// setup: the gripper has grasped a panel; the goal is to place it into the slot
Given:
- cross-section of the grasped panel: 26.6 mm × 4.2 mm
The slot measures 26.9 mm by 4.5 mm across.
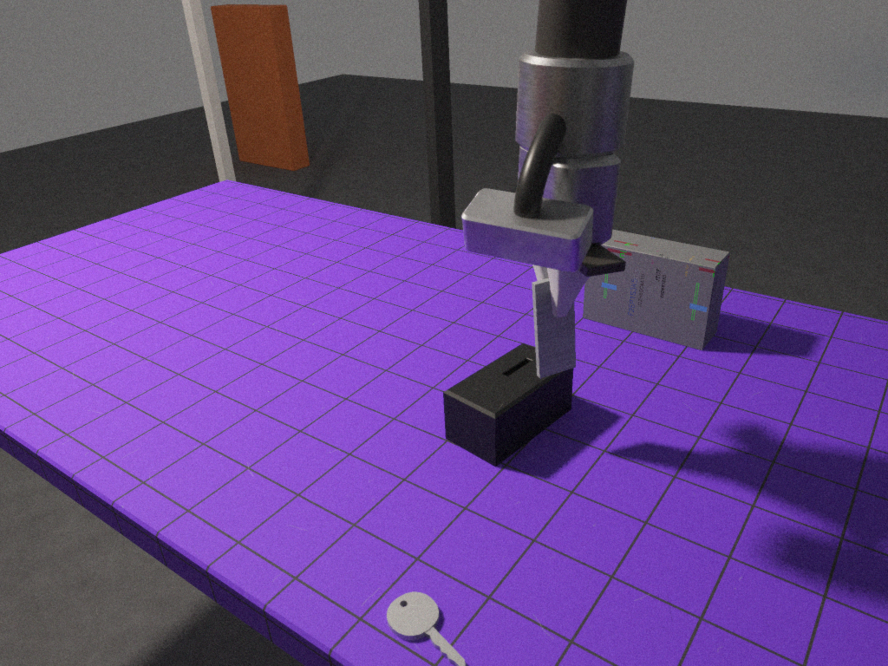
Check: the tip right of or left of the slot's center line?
right
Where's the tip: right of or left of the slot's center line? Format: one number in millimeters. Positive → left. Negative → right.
-27
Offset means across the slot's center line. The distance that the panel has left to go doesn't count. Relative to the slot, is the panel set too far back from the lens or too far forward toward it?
Too far forward toward the lens, 22 mm.
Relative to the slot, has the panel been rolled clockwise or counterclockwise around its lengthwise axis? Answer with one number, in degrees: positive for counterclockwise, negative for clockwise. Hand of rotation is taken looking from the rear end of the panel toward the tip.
-26
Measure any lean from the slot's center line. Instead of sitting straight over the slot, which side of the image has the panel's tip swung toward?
Right
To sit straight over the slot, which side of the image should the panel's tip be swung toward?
Left
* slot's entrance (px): (517, 366)
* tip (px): (556, 371)
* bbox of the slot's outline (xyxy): [502, 358, 531, 375]
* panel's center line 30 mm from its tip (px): (555, 332)
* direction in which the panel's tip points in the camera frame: [0.11, 0.86, 0.50]
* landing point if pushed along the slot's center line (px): (555, 385)
